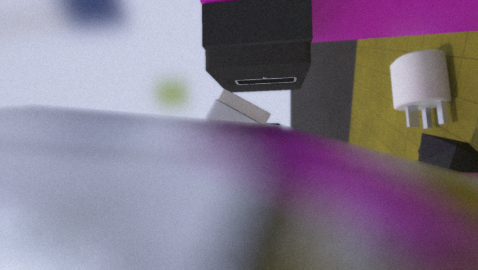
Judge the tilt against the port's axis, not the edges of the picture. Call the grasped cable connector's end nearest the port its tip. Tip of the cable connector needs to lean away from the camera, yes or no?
Yes
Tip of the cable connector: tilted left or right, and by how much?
Right by 29.7°
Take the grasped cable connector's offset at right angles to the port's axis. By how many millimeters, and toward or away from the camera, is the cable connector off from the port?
5 mm away from the camera.
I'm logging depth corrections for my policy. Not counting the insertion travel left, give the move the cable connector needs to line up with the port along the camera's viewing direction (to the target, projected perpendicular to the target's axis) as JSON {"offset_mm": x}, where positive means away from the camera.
{"offset_mm": -5}
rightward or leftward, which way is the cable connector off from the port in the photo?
leftward
